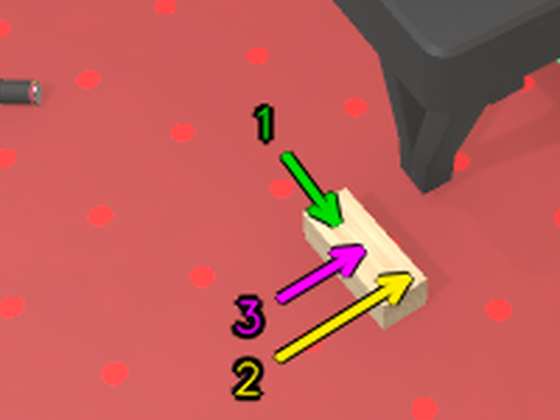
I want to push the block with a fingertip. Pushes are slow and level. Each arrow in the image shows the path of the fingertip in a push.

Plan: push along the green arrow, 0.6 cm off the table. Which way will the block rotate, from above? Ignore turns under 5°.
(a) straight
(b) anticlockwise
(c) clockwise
a
